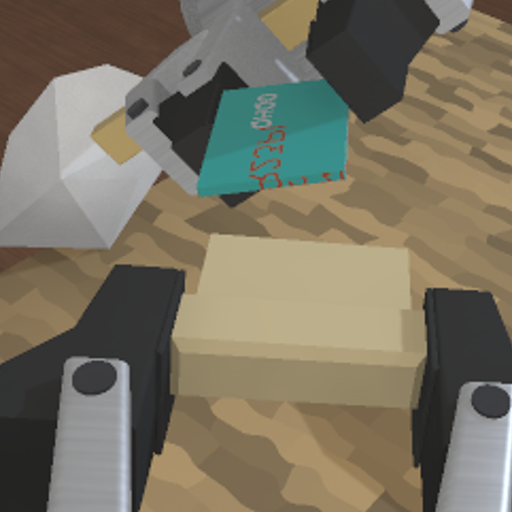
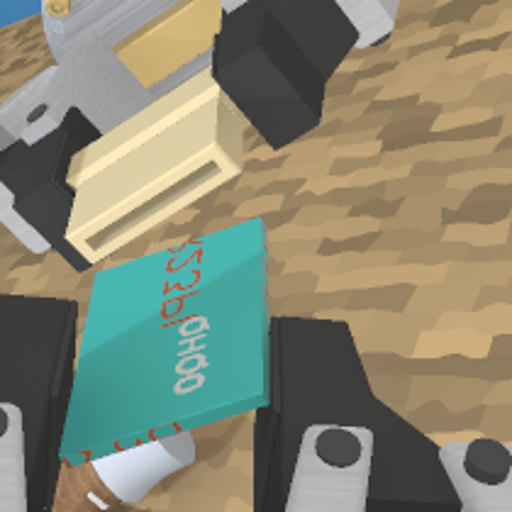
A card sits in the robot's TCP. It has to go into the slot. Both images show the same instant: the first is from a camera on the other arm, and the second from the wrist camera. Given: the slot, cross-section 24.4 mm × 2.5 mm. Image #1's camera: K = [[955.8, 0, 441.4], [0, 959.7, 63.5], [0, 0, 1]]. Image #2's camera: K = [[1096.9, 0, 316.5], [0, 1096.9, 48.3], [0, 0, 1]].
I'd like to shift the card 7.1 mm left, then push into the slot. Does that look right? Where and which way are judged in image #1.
No. That move goes the wrong way. Turn the card 14 degrees counterclockwise, as seen from its rear end. Shift the card 7.1 mm right. Then push it straight in.

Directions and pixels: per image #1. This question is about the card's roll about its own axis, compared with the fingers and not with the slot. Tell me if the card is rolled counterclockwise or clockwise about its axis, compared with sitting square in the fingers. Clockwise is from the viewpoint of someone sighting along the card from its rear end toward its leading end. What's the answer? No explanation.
counterclockwise

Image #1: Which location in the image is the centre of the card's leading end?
(271, 183)

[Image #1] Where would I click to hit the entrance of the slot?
(309, 257)

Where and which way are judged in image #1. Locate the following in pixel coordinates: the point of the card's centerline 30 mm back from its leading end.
(286, 92)

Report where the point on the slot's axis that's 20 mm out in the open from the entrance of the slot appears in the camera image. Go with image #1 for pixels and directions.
(316, 179)

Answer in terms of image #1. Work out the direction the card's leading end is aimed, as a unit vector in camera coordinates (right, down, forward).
[0.06, 0.46, -0.88]

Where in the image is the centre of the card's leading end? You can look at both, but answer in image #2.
(181, 250)

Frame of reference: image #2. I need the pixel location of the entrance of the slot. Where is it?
(152, 206)

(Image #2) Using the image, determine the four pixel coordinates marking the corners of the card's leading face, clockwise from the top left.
(95, 272), (261, 215), (267, 227), (102, 283)

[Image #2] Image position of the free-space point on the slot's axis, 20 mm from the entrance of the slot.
(139, 293)

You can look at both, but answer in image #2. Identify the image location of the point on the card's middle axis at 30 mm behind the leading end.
(164, 417)

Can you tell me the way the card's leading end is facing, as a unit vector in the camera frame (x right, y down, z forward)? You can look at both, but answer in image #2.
[-0.05, -0.45, 0.89]

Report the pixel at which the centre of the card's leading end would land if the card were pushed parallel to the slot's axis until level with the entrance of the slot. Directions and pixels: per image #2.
(187, 179)

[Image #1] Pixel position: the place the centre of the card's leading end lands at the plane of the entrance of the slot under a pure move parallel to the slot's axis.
(260, 250)
